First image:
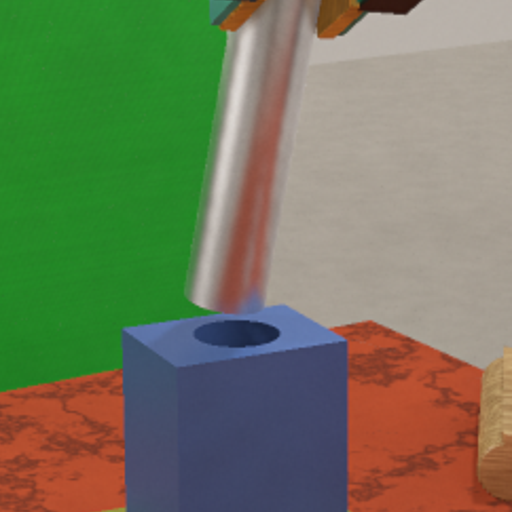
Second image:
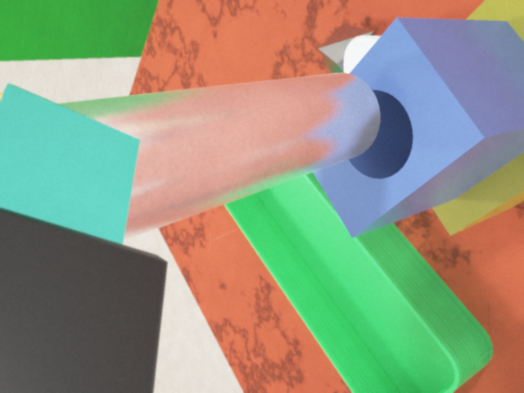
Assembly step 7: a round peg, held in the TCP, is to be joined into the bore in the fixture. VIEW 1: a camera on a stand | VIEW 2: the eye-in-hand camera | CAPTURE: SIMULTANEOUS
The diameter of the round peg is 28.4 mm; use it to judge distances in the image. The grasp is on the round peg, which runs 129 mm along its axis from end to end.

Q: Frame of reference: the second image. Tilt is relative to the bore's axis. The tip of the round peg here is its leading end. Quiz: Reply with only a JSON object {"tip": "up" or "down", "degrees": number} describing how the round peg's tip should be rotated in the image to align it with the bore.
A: {"tip": "down", "degrees": 3}
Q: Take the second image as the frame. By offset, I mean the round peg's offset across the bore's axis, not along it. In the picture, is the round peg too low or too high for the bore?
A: It's too high in the picture.
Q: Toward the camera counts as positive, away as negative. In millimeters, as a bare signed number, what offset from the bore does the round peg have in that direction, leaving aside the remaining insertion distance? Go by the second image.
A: -4.6
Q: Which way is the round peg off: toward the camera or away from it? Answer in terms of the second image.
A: Away from the camera, 4.6 mm.
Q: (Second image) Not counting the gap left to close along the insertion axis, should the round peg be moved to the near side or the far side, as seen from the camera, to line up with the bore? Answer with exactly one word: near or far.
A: near
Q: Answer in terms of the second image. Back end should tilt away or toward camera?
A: away
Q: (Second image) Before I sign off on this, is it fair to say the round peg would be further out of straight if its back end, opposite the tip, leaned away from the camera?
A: No
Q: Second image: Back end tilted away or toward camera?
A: toward
